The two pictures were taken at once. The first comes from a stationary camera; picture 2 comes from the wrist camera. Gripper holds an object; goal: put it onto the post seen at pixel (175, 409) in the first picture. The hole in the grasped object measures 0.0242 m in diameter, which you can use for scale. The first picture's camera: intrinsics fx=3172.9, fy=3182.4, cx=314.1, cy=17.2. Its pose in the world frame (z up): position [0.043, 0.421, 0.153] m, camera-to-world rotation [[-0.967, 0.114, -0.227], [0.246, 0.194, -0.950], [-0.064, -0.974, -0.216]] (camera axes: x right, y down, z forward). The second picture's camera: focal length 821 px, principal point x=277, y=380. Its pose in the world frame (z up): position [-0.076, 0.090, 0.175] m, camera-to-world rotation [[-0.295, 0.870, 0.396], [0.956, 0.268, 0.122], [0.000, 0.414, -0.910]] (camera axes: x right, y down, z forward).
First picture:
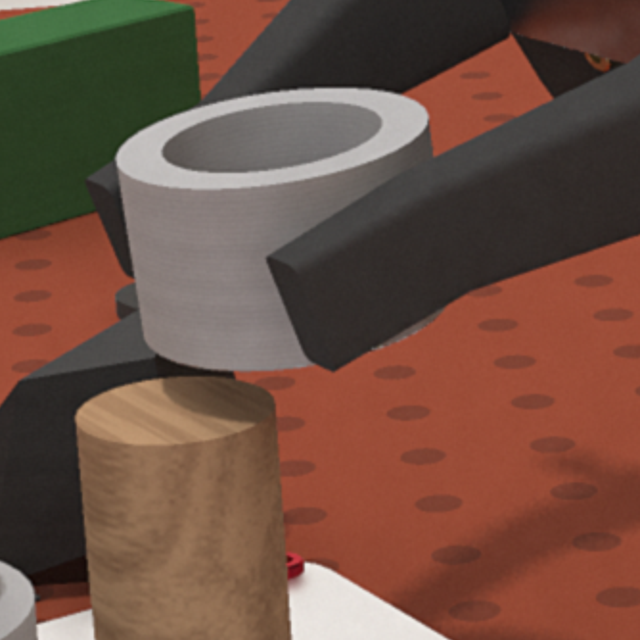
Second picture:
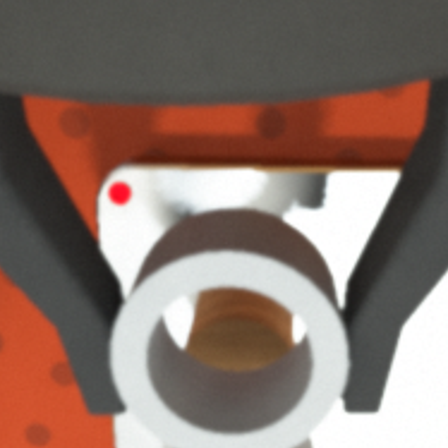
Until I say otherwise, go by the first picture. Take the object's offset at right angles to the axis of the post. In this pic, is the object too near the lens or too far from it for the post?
Too far

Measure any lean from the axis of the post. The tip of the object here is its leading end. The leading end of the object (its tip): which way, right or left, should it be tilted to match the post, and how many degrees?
Left, 4.1°

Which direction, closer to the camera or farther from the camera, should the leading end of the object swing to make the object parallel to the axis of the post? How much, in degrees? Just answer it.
Closer, 2.1 degrees
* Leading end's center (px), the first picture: x=297, y=312
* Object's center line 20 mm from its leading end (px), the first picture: x=272, y=139
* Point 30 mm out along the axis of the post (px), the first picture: x=154, y=140
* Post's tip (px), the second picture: x=237, y=375
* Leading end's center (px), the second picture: x=236, y=306
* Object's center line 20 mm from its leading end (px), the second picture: x=229, y=363
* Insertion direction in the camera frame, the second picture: [0.00, -0.41, 0.91]
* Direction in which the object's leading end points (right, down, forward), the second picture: [0.00, -0.49, 0.87]
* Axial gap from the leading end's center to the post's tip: 7.5 mm
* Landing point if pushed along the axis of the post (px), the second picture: x=238, y=292
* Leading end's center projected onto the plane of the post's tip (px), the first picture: x=301, y=378
